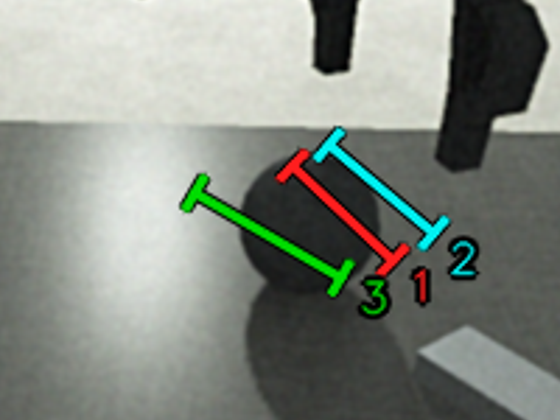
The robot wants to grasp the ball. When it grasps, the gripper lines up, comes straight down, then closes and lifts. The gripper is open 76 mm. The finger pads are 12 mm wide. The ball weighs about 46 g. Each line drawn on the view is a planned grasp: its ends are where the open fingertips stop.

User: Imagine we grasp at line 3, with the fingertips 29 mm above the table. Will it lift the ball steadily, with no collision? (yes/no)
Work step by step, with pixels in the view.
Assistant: Open fingertips: (194, 193) and (340, 277)
Way in: clear.
The fingers overlap it by 17 mm from their tips.
They meet a corner or a slope.
That's too steep for friction to hold.
Answer: no
